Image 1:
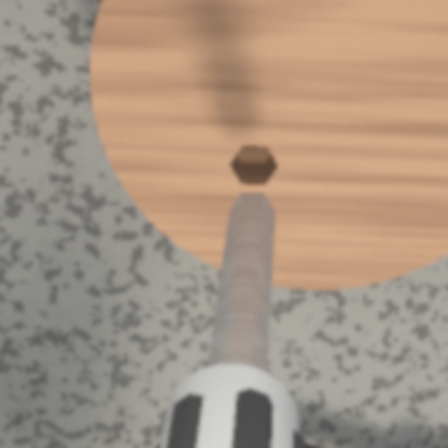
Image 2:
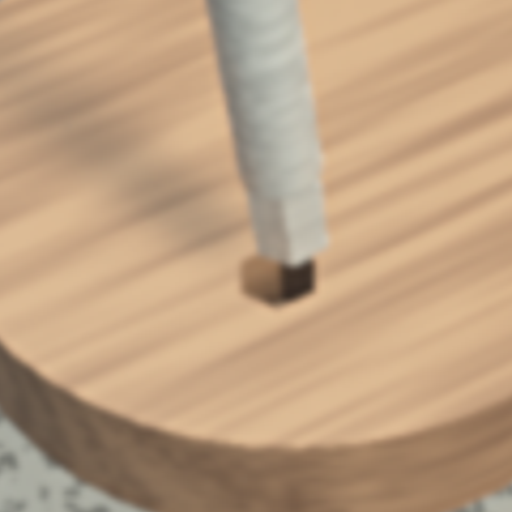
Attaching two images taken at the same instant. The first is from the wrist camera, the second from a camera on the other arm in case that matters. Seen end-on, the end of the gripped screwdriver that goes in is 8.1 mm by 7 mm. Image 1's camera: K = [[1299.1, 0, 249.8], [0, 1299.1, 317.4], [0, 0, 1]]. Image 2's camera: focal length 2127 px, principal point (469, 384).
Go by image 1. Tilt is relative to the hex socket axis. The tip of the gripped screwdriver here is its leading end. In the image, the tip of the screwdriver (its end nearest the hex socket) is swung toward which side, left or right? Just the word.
right
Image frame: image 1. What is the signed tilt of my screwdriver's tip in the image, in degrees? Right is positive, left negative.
3°
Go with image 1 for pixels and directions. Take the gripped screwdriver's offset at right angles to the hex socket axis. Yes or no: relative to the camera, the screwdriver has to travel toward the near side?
Yes
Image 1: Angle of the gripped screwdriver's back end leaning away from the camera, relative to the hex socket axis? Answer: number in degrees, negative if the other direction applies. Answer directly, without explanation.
-5
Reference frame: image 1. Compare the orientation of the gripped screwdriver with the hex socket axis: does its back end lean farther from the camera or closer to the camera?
closer
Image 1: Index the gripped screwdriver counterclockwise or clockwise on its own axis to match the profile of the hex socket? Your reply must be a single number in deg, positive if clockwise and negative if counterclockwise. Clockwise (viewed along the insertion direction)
2
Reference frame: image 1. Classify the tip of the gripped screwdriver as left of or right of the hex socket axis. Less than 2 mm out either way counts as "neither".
neither
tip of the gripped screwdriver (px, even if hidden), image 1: (252, 210)
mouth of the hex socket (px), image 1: (254, 165)
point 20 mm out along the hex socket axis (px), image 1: (255, 214)
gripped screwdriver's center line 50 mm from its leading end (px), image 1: (240, 341)
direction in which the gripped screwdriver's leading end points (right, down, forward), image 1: [0.04, -0.44, 0.90]
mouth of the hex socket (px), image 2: (278, 276)
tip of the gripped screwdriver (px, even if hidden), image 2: (292, 239)
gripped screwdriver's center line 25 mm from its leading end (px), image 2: (260, 52)
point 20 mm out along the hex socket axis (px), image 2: (270, 146)
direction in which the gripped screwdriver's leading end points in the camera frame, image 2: [0.05, 0.62, 0.78]
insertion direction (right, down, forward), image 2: [-0.04, 0.59, 0.81]
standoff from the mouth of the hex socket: 10 mm
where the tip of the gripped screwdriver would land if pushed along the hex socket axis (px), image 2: (295, 303)
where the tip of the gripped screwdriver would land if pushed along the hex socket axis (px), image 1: (251, 185)
